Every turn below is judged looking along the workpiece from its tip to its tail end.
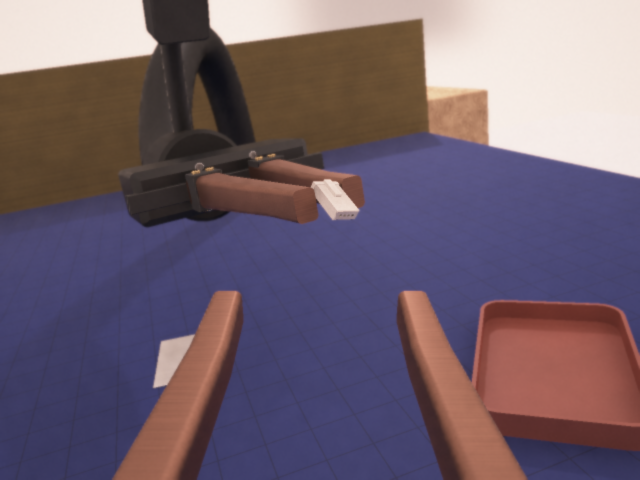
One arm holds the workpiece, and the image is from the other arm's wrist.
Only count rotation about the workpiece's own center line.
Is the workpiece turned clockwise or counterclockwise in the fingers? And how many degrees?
17° clockwise
